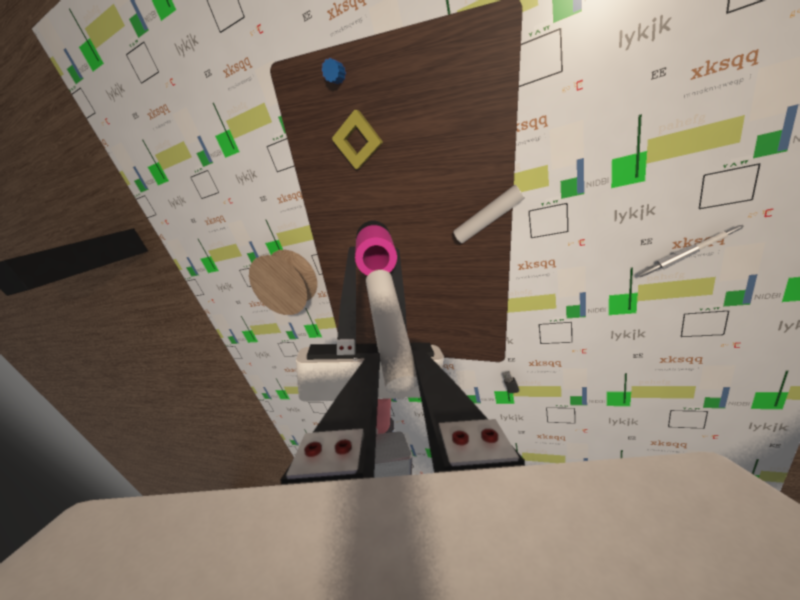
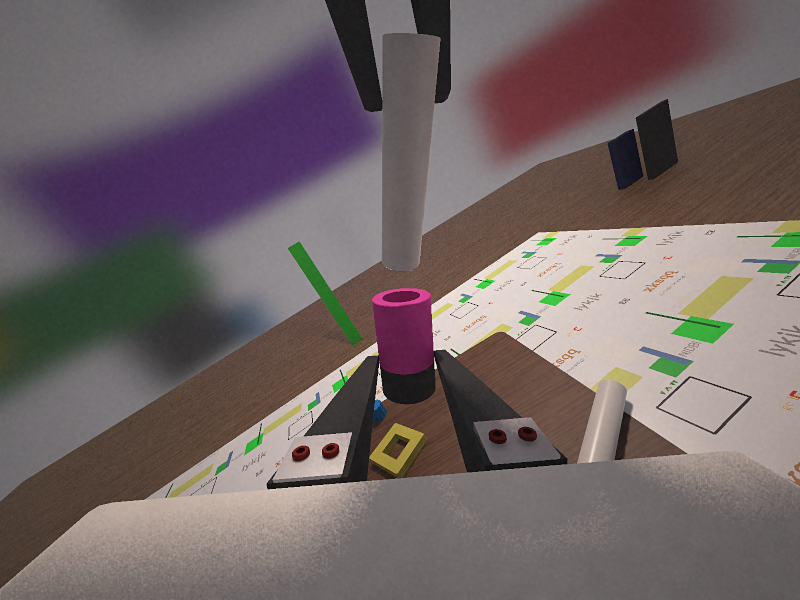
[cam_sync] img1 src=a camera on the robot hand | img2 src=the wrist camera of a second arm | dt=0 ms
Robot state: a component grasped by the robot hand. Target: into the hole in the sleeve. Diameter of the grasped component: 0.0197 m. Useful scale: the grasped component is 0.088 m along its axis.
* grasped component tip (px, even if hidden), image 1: (378, 279)
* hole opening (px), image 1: (376, 258)
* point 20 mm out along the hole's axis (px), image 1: (377, 267)
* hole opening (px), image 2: (401, 296)
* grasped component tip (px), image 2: (400, 262)
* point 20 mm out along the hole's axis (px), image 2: (398, 261)
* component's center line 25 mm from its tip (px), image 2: (402, 216)
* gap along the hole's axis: 20.9 mm
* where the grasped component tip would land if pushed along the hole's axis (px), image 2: (403, 301)
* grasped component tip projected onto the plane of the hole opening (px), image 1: (377, 268)

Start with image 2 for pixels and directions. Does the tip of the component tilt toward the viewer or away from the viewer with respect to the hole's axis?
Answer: away

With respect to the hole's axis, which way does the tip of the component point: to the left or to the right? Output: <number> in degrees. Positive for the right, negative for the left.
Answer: -7

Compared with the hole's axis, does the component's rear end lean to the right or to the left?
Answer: right

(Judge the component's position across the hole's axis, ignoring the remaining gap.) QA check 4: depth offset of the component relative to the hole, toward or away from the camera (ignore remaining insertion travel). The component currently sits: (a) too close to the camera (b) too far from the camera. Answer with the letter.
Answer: a

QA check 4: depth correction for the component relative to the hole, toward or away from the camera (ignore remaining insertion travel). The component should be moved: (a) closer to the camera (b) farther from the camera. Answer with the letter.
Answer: b

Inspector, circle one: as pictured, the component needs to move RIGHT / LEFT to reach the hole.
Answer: Left

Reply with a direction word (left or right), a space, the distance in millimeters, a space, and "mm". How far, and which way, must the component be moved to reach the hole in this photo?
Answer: left 1.2 mm
